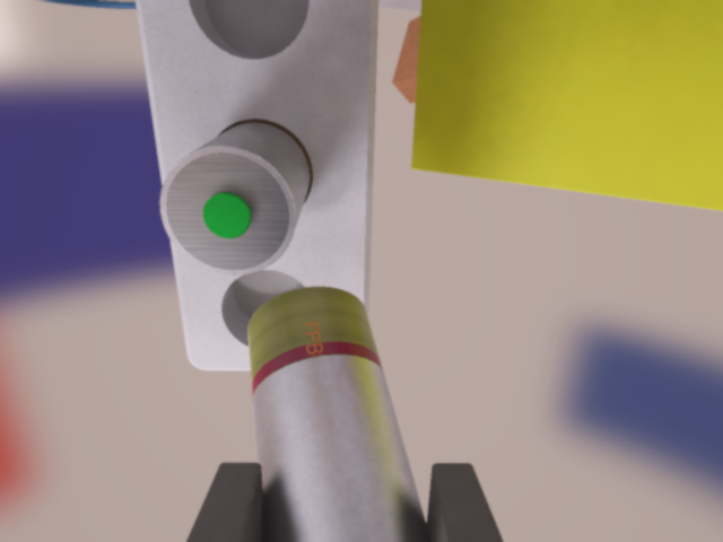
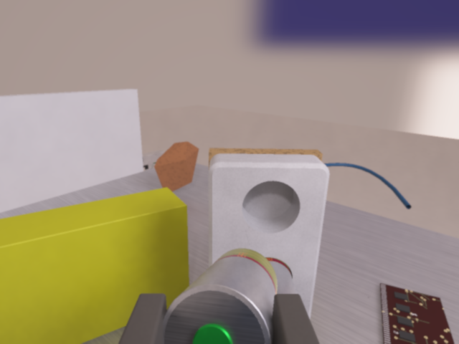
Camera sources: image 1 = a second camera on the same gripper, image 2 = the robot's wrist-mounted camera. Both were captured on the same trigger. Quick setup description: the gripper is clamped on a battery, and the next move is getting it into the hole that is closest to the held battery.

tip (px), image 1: (308, 324)
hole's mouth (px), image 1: (268, 312)
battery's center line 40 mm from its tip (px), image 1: (342, 518)
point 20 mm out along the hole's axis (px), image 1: (256, 350)
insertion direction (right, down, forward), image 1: [-0.02, -0.41, 0.91]
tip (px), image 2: (243, 282)
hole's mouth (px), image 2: (271, 208)
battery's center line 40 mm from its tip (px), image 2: (222, 325)
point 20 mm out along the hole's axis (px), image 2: (278, 229)
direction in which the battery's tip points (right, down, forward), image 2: [0.18, 0.07, 0.98]
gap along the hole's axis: 33.4 mm
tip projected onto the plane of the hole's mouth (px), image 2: (238, 236)
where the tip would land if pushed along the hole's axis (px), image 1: (318, 264)
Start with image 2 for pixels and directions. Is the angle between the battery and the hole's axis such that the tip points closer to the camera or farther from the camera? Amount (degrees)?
farther, 25.3 deg
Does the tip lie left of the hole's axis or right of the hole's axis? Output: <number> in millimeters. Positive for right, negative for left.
-17.7
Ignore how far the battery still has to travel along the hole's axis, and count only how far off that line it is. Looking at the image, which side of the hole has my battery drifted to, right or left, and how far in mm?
Left, 17.7 mm
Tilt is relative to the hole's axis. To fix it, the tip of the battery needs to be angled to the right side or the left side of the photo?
It needs to be angled to the left side.
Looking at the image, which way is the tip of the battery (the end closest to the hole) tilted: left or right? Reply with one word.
right
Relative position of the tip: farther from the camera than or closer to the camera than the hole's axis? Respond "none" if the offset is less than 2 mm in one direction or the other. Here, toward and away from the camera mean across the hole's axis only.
farther
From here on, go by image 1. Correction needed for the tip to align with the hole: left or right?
left
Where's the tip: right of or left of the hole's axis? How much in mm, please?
right, 10.3 mm
